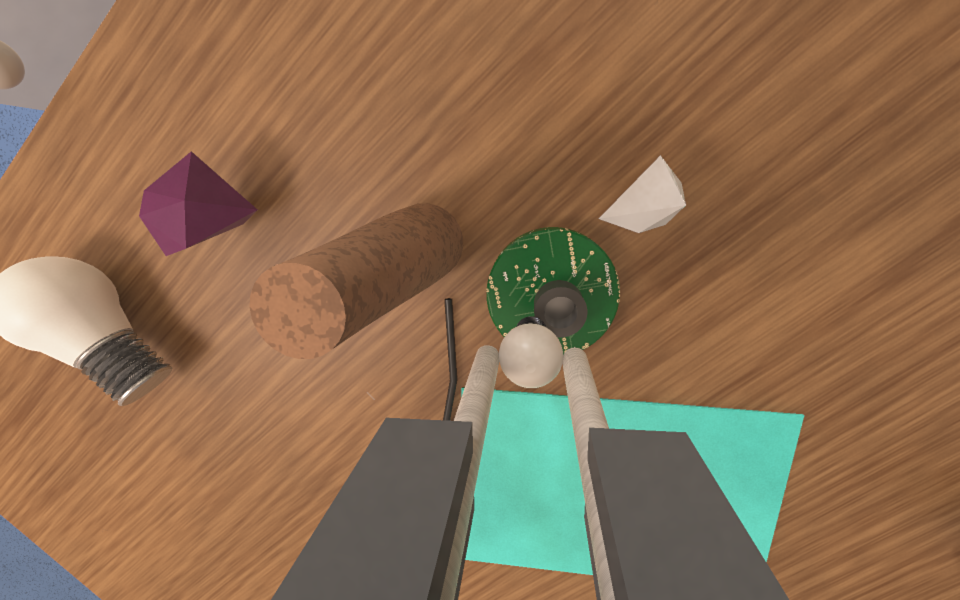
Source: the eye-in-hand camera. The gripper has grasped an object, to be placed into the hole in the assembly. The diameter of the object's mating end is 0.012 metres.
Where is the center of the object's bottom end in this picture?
(531, 330)
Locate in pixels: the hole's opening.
(560, 312)
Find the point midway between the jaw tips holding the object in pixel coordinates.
(530, 358)
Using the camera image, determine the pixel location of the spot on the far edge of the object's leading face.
(532, 344)
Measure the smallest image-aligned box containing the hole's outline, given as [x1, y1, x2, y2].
[543, 296, 577, 328]
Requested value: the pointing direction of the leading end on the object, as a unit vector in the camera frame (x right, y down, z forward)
[0.12, -0.26, 0.96]
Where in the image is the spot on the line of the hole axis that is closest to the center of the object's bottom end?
(561, 317)
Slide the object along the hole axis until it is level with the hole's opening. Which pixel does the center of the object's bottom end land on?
(531, 324)
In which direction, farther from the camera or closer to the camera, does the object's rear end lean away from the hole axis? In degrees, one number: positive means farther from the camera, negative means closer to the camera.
0
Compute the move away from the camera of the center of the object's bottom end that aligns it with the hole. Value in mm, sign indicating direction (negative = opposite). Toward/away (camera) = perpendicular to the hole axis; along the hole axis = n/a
-4
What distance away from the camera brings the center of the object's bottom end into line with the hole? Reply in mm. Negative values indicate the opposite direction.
-4
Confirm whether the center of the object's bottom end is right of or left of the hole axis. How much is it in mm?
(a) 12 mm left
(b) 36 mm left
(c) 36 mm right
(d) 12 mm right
a
